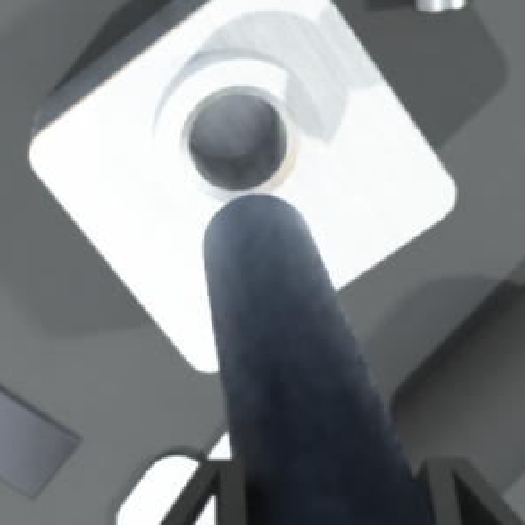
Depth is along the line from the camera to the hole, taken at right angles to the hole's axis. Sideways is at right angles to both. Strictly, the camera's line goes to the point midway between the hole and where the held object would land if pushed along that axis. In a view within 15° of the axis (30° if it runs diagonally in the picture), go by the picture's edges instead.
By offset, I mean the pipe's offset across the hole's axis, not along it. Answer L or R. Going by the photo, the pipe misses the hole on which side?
L
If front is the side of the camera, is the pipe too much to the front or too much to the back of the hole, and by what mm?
Too much to the back, 8 mm.
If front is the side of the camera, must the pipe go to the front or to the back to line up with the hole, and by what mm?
To the front, 8 mm.
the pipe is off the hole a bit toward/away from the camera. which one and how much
away, 8 mm
